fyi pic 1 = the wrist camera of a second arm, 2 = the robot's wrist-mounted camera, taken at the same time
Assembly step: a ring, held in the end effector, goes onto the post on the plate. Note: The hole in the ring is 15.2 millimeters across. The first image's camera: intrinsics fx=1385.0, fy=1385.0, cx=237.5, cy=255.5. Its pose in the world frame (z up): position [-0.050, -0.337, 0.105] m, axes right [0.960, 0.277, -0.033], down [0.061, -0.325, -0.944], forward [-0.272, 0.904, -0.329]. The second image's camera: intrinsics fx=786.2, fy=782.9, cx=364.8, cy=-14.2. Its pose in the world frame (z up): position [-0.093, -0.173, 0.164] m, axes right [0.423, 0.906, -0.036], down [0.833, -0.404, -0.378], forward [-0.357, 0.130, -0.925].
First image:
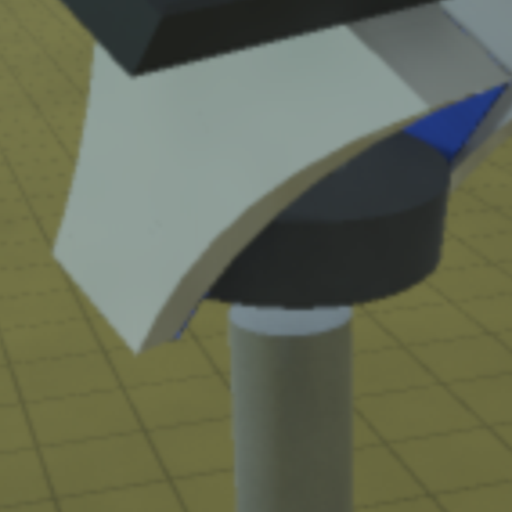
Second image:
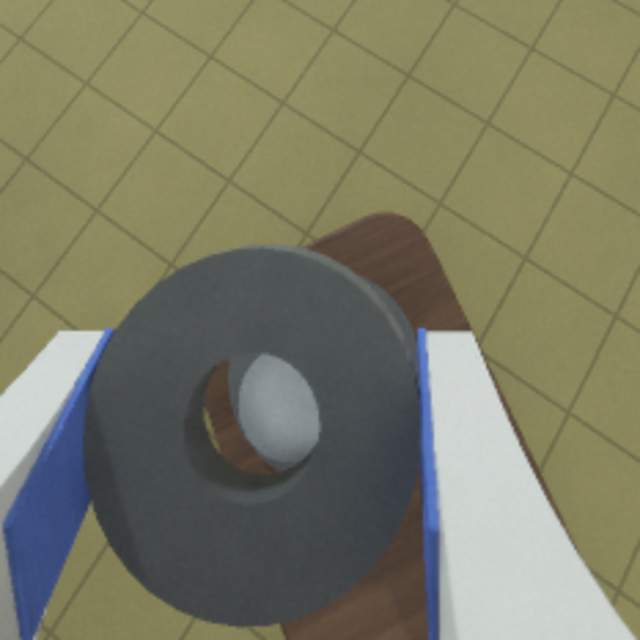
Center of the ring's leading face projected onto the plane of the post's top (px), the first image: (275, 316)
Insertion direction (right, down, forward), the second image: [0.04, 0.38, 0.93]
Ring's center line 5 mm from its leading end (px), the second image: (258, 415)
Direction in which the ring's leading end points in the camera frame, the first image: [-0.06, 0.91, 0.40]
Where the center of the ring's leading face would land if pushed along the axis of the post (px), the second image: (276, 396)
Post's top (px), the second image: (291, 401)
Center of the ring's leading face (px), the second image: (265, 405)
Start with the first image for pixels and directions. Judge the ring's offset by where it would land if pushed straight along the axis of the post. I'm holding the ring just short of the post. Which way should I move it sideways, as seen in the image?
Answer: Right.
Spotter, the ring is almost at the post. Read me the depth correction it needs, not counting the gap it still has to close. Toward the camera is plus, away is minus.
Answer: -1.3 mm
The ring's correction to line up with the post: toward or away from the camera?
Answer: Away
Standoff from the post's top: 9.7 mm
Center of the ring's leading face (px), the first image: (273, 237)
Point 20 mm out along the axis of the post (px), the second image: (269, 421)
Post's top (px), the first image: (290, 312)
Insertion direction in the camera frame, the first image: [0.03, 0.94, 0.33]
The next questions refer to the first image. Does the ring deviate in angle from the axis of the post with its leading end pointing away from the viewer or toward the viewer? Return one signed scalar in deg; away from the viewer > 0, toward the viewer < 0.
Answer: 4.3
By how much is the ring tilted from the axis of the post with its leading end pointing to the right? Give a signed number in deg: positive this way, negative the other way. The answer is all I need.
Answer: -5.2
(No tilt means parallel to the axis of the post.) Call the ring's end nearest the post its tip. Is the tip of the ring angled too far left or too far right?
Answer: Too far left
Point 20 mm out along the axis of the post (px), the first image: (286, 145)
